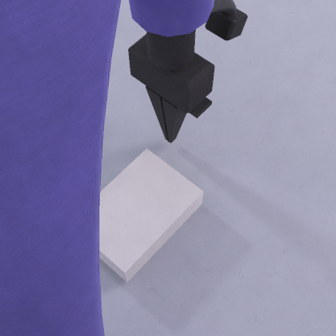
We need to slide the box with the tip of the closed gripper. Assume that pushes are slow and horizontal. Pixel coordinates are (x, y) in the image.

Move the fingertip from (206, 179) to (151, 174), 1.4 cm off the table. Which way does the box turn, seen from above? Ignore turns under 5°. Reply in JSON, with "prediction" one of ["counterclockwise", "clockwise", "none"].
{"prediction": "counterclockwise"}
